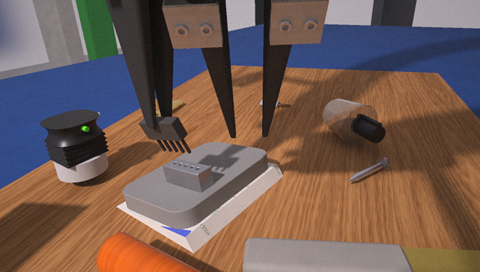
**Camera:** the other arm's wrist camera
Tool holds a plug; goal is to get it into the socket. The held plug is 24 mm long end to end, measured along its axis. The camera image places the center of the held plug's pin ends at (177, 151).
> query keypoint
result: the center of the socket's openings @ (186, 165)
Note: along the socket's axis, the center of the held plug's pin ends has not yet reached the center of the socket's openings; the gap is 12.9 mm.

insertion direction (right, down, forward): [0.13, 0.93, 0.34]
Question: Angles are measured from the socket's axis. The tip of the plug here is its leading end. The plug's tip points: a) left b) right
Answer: b
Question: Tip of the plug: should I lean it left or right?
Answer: Left.
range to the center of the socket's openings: 20.5 cm
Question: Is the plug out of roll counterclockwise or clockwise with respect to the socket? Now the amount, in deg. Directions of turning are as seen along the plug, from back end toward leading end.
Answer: counterclockwise, 5°
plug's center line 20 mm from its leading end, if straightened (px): (170, 119)
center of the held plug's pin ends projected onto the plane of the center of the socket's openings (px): (181, 171)
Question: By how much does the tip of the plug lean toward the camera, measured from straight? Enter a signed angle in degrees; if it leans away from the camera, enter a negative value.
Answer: -12°
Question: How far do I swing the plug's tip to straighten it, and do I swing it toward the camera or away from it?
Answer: 12°, toward the camera
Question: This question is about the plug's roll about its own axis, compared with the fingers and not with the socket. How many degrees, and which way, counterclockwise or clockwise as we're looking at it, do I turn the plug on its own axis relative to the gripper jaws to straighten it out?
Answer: 5 degrees clockwise
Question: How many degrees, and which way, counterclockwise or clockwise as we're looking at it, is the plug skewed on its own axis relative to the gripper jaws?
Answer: 5 degrees counterclockwise
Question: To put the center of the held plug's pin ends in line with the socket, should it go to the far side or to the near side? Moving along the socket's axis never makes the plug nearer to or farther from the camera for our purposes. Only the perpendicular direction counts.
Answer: far side
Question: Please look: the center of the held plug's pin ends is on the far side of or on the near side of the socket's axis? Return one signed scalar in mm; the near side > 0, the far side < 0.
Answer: 6.3
